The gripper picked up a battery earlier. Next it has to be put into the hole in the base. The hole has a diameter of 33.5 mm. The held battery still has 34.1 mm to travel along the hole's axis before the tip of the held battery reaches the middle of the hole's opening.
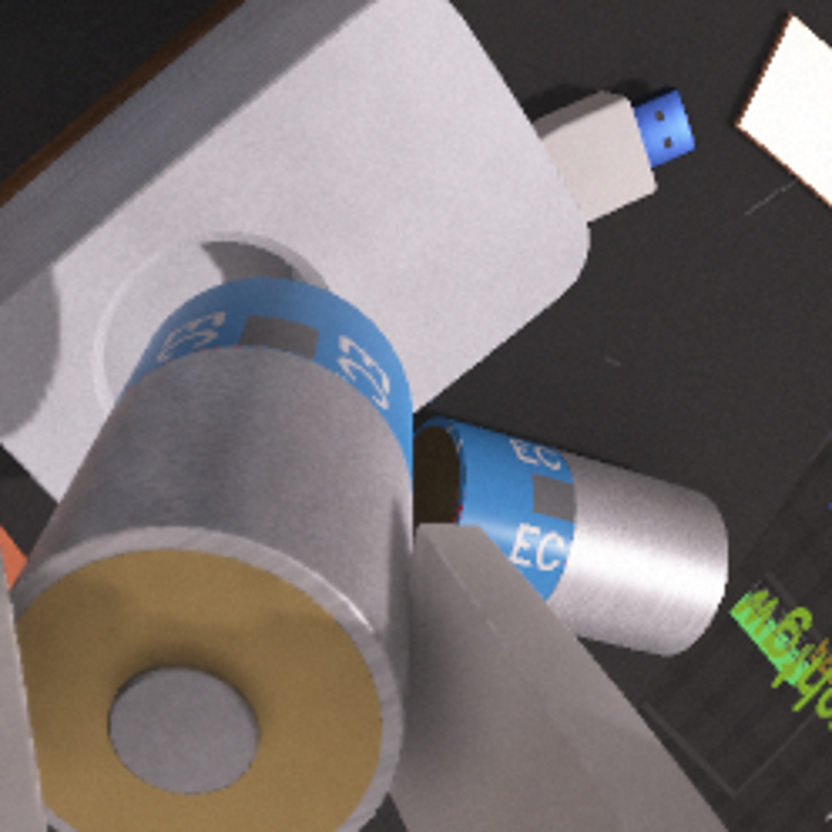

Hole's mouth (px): [221, 358]
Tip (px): [272, 413]
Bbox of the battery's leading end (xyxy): [134, 276, 412, 538]
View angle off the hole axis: 26°
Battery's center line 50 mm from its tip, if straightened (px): [431, 660]
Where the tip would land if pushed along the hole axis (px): [204, 315]
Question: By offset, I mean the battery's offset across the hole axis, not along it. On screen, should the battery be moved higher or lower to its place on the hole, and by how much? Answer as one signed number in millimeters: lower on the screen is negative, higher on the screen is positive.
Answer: -6.3 mm
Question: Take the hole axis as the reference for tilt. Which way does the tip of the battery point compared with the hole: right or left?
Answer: Right
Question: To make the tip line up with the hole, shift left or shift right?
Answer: Right
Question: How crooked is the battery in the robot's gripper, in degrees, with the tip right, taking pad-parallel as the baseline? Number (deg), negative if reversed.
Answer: 22
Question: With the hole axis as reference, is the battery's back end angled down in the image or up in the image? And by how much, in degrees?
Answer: Down, 1°
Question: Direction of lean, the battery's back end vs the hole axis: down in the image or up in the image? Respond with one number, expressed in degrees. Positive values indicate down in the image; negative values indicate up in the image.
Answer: 1
